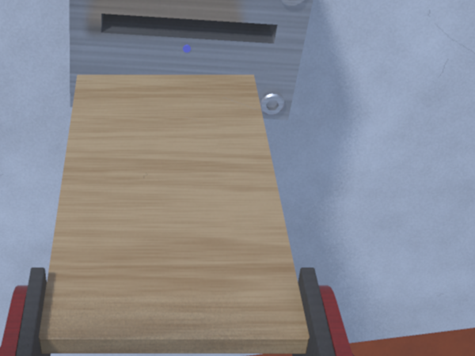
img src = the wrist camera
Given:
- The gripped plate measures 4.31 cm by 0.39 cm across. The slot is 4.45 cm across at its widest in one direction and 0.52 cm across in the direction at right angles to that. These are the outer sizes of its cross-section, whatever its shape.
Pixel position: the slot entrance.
(188, 28)
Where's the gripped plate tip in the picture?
(165, 81)
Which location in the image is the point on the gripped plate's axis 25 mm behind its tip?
(167, 137)
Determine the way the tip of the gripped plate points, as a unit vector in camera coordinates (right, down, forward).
[0.00, -0.65, 0.76]
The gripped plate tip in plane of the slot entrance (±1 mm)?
No
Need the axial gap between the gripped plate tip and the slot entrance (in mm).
14.1
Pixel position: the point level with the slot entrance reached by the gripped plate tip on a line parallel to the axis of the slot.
(165, 54)
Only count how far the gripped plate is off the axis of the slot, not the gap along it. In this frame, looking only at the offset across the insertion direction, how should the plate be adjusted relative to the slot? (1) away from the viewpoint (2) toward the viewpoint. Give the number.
2
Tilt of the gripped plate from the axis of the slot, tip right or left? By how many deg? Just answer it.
1° left
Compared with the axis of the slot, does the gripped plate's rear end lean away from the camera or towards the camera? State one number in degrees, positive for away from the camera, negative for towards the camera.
0
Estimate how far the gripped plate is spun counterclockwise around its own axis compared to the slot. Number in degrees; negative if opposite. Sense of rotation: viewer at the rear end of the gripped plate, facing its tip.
+4
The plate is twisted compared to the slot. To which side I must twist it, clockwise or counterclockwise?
Clockwise
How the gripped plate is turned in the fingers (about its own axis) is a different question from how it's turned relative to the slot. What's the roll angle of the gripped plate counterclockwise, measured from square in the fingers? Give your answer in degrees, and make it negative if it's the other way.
0
